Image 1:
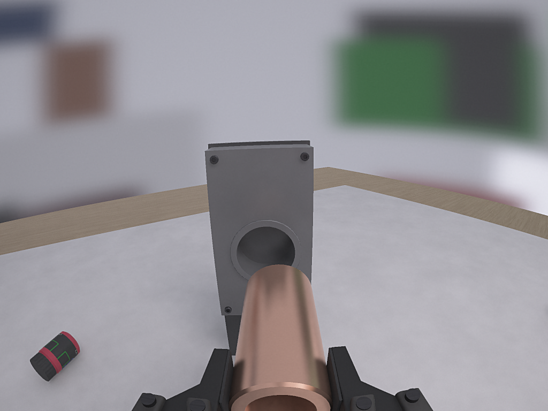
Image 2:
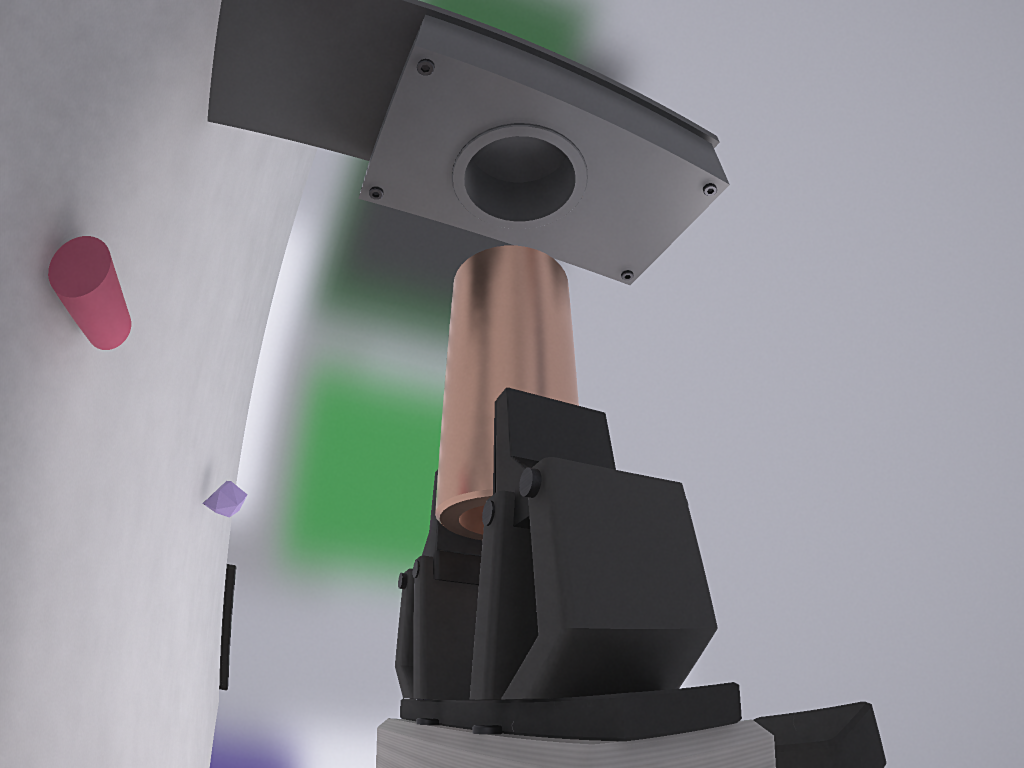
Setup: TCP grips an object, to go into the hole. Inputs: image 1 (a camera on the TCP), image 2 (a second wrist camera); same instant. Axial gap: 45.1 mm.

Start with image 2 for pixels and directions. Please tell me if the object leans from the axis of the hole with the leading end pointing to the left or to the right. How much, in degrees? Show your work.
Leading end at [511, 288]
30 mm back along its center line: [510, 371]
If it were straight, that would be at [511, 375]
The difference has a component of 0.4 px to the left
At about 3.79 px/mm, that's 0.4 / 3.79 = 0.1 mm
Its rear end leans asin(0.1 / 30) = 0° that way
Answer: 0 deg

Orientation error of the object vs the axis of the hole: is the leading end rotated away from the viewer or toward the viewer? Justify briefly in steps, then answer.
Leading end at [511, 288]
30 mm back along its center line: [510, 371]
If it were straight, that would be at [511, 375]
The difference has a component of 3.8 px toward the viewer
At about 1.97 px/mm, that's 3.8 / 1.97 = 1.9 mm
Its rear end leans asin(1.9 / 30) = 4° that way, so its leading end points away from the viewer
Answer: away

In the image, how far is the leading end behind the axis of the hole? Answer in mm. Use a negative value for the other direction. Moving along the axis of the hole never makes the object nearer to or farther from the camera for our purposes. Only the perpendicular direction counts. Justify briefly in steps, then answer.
Image 2: leading end at [511, 288], hole at [519, 181]
Image 1: leading end at [278, 293], hole at [265, 254]
Let g be the gap along the axis, d the offset away from image 2's camera, and s the offset to the right in image 2
s ≈ -3.3 mm
In image 2 it looks 31.5 mm out along the axis: 0.62 g + 0.78 d + 0.01 s = 31.5
In image 1 it looks 20.5 mm out along the axis: 0.43 g - 0.38 d - 0.82 s = 20.5
Solving: g = 45.3 mm, d = 4.4 mm
Answer: 4.4
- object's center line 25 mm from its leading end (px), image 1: [279, 324]
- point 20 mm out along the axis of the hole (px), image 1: [266, 268]
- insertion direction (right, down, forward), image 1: [-0.05, -0.29, 0.96]
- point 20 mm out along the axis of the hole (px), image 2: [520, 220]
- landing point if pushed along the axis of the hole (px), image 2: [510, 191]
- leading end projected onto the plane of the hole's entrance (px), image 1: [274, 255]

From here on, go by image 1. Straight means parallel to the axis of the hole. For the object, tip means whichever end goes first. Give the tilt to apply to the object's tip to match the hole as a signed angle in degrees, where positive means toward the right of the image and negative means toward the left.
-3°

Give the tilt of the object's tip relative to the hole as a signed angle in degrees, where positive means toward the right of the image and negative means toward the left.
+3°
